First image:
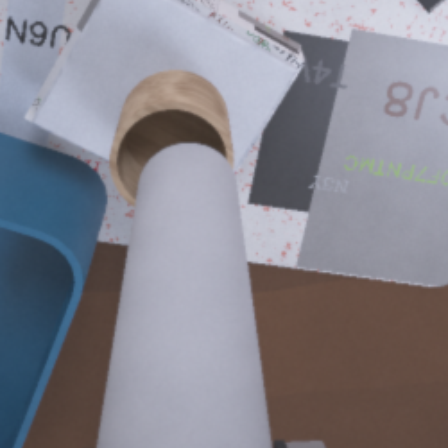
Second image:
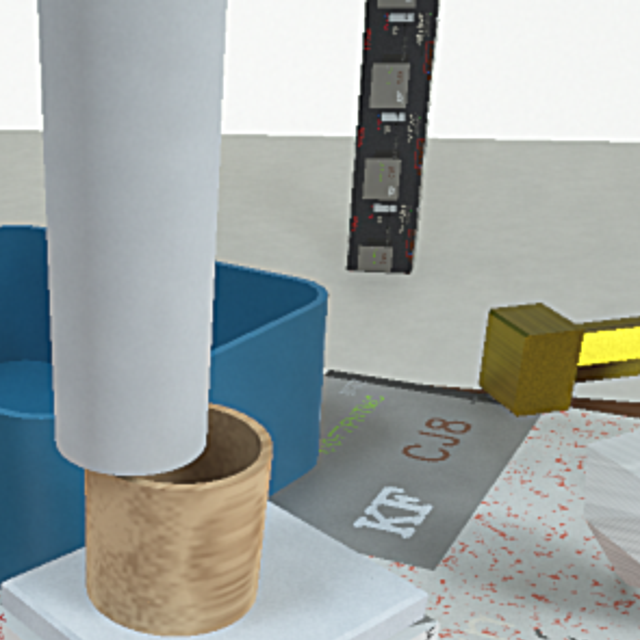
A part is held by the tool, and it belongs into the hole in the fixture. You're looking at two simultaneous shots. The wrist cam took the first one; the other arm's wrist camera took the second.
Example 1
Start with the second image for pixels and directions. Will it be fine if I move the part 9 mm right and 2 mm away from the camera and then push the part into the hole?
Yes. It's already straight, so go ahead.
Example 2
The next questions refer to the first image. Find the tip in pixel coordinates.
(187,189)
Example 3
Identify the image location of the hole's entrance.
(172,161)
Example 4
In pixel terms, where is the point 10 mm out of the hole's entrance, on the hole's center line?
(171,176)
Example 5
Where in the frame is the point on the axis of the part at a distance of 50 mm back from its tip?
(186,297)
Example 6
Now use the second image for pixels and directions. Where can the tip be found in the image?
(130,438)
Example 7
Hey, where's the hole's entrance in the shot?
(178,441)
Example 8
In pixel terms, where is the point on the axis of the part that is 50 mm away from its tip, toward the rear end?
(131,141)
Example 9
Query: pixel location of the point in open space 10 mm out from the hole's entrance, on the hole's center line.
(181,390)
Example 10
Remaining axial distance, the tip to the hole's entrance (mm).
1 mm
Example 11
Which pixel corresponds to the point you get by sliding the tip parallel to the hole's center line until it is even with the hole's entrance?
(130,444)
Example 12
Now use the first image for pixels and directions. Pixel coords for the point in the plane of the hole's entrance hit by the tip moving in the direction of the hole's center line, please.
(187,187)
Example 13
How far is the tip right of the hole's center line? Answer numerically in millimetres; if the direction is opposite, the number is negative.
5
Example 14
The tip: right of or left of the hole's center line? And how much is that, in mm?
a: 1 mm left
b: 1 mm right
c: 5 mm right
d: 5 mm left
c
